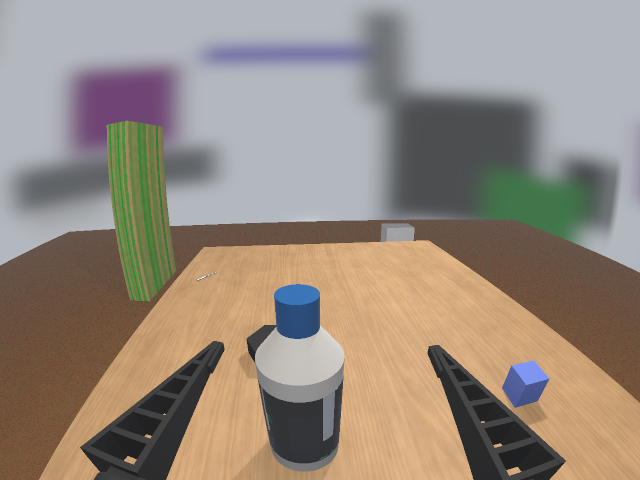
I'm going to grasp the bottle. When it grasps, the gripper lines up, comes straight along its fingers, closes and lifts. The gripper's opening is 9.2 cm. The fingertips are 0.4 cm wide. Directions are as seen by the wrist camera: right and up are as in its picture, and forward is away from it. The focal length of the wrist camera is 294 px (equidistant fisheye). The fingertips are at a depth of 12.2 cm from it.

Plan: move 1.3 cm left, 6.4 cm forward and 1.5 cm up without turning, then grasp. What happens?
It's held firmly, and lifts cleanly.

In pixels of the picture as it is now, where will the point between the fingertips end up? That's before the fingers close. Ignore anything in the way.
(303, 292)

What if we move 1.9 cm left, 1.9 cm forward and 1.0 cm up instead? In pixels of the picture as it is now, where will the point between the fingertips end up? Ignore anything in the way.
(286, 319)

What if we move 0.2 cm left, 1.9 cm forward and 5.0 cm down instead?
(321, 420)
